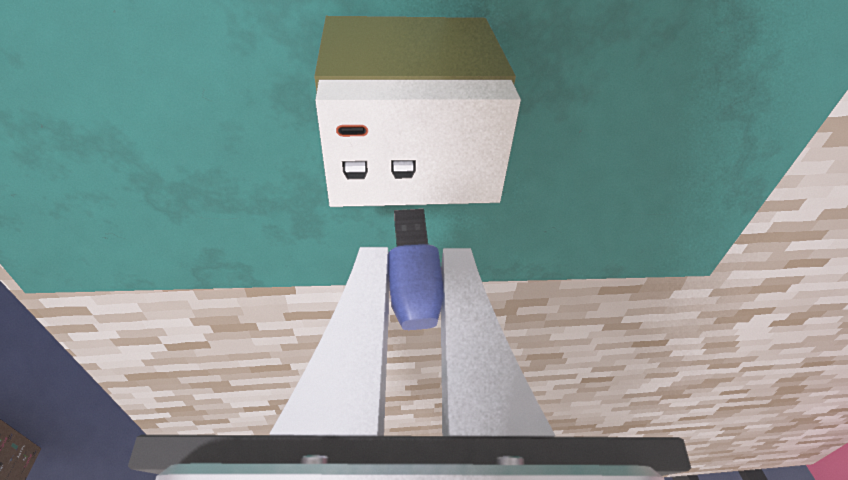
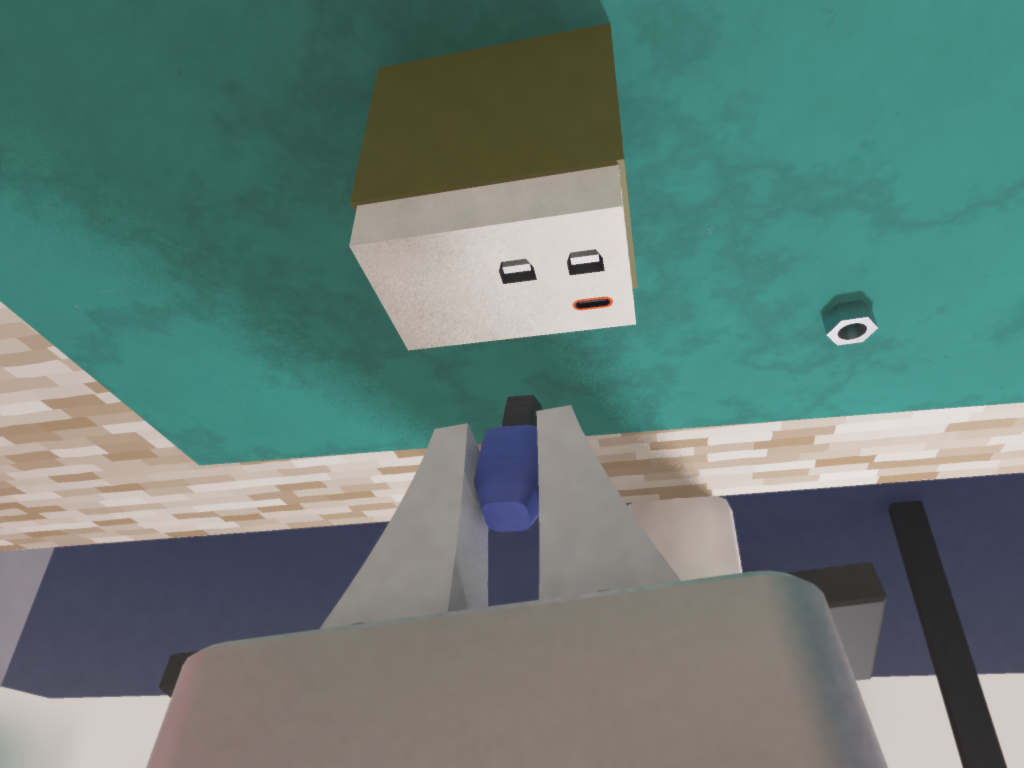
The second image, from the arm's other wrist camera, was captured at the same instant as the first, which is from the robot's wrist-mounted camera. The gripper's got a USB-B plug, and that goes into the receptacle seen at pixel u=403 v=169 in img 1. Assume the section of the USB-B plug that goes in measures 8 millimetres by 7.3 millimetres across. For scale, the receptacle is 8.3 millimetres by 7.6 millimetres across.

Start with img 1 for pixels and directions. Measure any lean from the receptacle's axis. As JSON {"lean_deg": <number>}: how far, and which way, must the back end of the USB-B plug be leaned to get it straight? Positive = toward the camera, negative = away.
{"lean_deg": 17.6}
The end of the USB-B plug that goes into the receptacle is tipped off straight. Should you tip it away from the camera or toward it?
away
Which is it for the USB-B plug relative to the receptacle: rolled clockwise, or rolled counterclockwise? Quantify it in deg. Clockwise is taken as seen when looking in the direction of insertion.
counterclockwise, 1.1 deg
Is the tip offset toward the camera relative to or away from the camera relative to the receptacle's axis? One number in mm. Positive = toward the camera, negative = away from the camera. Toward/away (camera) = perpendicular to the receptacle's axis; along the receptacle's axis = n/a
+8
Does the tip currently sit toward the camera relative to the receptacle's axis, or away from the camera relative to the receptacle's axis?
toward
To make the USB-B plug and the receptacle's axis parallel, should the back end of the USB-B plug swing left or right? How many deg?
left, 0.5 deg
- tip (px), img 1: [408, 215]
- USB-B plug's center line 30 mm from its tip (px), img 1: [419, 322]
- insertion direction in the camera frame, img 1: [-0.09, -0.70, 0.71]
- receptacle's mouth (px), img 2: [516, 271]
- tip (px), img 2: [523, 407]
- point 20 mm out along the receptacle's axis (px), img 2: [515, 339]
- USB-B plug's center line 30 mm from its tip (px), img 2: [506, 514]
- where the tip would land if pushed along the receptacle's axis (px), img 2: [525, 293]
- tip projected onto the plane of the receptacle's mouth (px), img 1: [402, 149]
